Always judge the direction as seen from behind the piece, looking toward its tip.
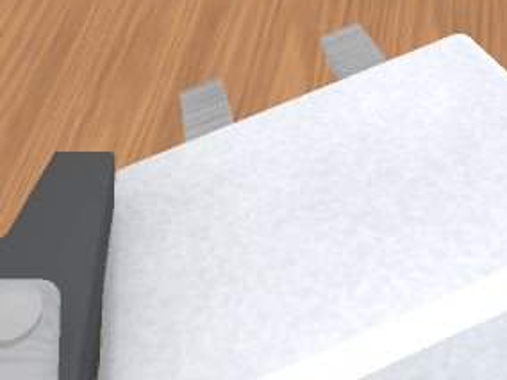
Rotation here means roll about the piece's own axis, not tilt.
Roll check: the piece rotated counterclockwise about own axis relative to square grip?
Yes
